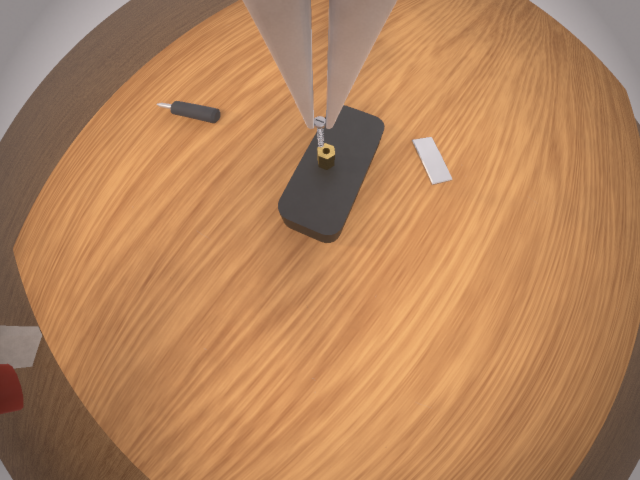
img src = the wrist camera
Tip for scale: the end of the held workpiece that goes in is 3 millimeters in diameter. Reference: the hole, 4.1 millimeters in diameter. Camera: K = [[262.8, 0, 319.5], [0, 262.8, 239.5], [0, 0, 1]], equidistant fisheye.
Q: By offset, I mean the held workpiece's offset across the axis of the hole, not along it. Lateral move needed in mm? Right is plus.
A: 2.7 mm
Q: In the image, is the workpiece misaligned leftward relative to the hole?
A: Yes
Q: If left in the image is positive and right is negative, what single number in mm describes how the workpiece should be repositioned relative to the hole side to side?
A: -2.7 mm
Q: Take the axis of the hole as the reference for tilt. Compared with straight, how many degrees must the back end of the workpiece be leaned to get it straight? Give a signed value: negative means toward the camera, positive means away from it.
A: +5°
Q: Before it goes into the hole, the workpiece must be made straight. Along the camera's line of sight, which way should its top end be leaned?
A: Away from the camera
